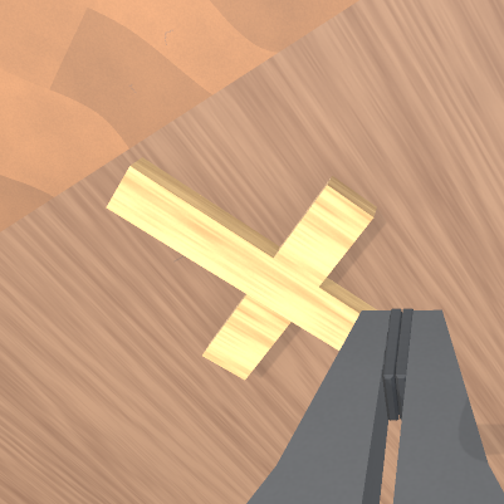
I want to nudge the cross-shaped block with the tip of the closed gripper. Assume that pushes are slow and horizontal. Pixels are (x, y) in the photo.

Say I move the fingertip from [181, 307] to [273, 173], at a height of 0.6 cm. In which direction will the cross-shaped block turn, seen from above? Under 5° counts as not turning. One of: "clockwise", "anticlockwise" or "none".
clockwise
